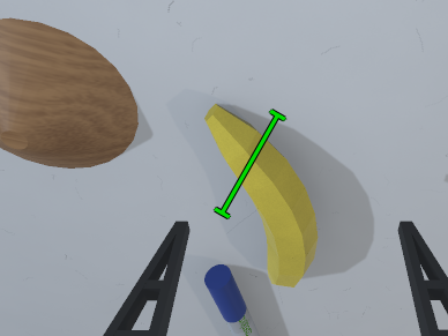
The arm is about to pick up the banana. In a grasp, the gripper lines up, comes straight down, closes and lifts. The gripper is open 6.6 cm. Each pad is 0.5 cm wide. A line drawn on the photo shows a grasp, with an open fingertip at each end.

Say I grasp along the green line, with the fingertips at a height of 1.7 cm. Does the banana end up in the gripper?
No.
